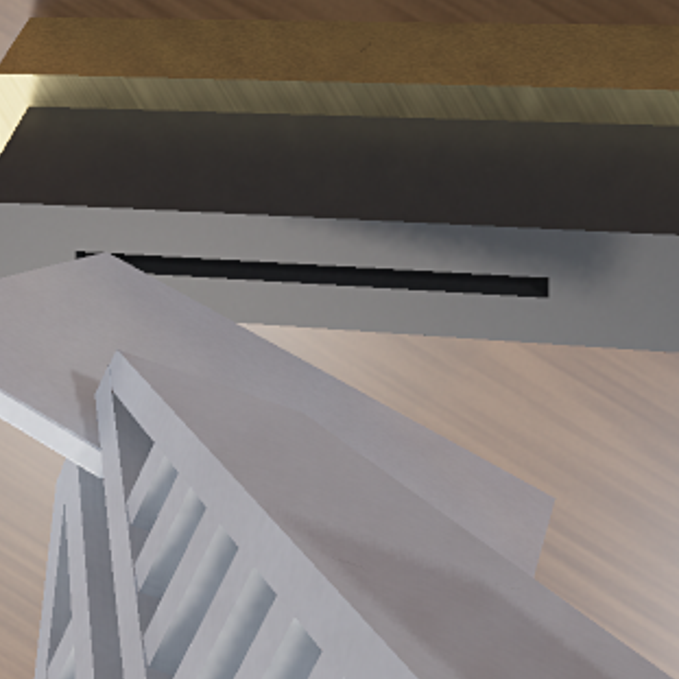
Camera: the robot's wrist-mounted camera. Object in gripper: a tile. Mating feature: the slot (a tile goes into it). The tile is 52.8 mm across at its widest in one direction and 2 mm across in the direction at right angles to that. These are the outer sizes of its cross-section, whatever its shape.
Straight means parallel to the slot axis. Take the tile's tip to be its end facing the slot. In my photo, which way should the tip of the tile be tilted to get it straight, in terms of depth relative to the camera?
Toward the camera
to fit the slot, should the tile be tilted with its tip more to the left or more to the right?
left
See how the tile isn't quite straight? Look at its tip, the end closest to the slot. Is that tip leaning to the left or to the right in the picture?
Right
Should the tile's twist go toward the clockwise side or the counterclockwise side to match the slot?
counterclockwise
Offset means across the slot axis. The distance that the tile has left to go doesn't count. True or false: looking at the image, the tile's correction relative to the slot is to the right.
False
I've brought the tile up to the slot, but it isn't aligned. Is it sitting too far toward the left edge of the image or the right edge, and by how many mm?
The right edge, 3 mm
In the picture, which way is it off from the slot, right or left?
right
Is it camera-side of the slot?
No.
